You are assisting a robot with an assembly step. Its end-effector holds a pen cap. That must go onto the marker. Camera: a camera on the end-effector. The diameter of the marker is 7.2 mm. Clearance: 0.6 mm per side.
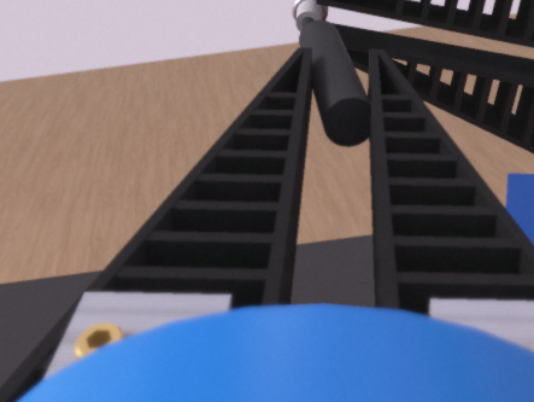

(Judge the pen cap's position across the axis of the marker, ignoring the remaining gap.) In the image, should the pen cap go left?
Yes
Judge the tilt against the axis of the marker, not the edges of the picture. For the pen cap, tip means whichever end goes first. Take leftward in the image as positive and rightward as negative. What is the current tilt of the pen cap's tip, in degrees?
10°
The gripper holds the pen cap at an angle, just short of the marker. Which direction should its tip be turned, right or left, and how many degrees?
Right, 10 degrees
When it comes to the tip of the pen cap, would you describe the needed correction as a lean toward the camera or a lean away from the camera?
Toward
